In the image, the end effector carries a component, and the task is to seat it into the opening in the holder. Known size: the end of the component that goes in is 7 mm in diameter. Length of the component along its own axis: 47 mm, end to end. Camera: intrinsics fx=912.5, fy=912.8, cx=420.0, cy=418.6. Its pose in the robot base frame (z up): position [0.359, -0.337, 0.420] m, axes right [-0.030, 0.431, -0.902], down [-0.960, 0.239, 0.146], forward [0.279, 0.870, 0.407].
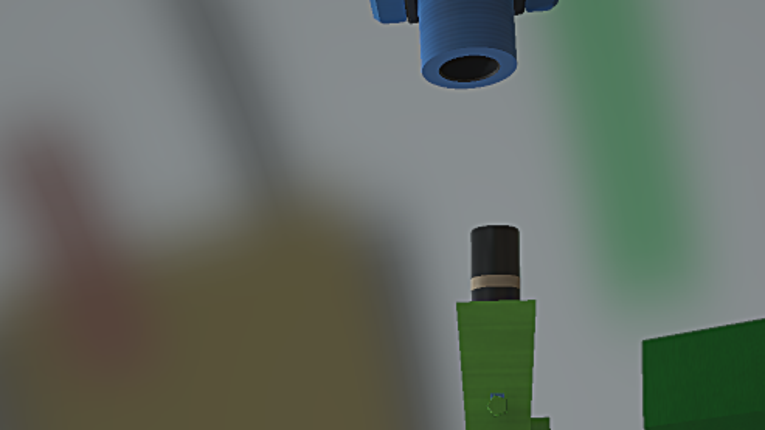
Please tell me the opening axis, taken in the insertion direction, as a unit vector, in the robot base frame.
[0.97, -0.22, -0.08]
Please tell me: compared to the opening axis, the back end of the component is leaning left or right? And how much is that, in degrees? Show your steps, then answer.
Leading end at (494, 230)
20 mm back along its center line: (497, 370)
If it were straight, that would be at (503, 370)
The difference has a component of 5.9 px left
At about 7.11 px/mm, that's 5.9 / 7.11 = 0.8 mm
Its back end leans asin(0.8 / 20) = 2° that way, so its leading end points right
=> left, 2 degrees
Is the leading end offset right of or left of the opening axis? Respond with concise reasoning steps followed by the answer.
Leading end at (494, 230), opening at (469, 69)
Gap along the axis ≈ 21.3 mm
Pushed straight in, it lands at (486, 84)
Its miss has a component of 16.2 px right
Scale that way ≈ 7.14 px/mm
Offset = 16.2 / 7.14 = 2.3 mm
=> right
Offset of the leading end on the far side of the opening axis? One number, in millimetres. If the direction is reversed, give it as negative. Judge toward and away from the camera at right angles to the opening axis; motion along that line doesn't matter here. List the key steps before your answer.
Leading end at (494, 230), opening at (469, 69)
Gap along the axis ≈ 21.3 mm
Pushed straight in, it lands at (486, 84)
Its miss has a component of 16.5 px away from the camera
Scale that way ≈ 3.0 px/mm
Offset = 16.5 / 3.0 = 5.5 mm
=> +5.5
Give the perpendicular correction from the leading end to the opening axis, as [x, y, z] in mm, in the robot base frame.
[-1.3, -5.8, 0.3]
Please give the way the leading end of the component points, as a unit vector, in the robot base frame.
[0.97, -0.22, -0.12]
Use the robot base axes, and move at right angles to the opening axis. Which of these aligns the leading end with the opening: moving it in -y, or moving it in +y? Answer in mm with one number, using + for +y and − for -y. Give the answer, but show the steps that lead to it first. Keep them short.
Move right ≈ -2.3 mm, along [0.00, 0.34, -0.94]
Move away from the camera ≈ -5.5 mm, along [0.23, 0.91, 0.33]
y: -2.3 × 0.34 + -5.5 × 0.91 = -5.8 mm
=> -5.8
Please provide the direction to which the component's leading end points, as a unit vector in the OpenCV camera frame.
[-0.01, -1.00, 0.03]
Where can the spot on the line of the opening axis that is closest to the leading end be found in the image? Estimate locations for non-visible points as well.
(478, 221)
